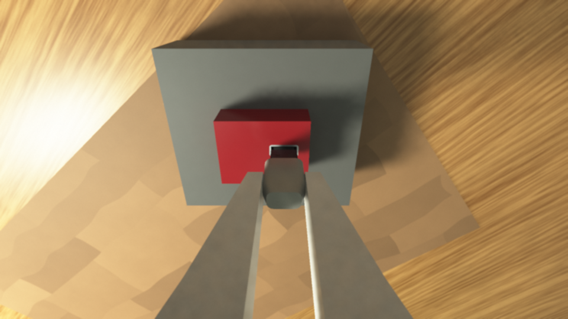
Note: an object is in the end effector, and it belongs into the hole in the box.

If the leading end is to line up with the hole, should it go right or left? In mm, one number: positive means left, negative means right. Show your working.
Leading end at (283, 153), hole at (283, 150)
Gap along the axis ≈ 2.6 mm
Pushed straight in, it lands at (283, 151)
Its miss has a component of 0.0 px right
Scale that way ≈ 2.13 px/mm
Offset = 0.0 / 2.13 = 0.0 mm
Answer: 0.0
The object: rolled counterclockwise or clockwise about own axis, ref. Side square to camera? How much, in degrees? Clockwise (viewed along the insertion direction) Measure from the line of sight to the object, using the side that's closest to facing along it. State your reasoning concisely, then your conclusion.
Across its leading end, its midline runs from (270, 153) to (296, 153)
Square to the camera, that would run from (270, 153) to (296, 153)
So it's rolled about 0°
Answer: 0°
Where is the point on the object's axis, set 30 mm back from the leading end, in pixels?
(284, 192)
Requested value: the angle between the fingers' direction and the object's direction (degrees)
0°
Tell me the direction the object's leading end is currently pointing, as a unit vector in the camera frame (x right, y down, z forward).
[0.00, -0.50, 0.87]
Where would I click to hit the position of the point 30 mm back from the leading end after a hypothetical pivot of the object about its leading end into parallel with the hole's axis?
(283, 192)
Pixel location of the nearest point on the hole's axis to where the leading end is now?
(283, 153)
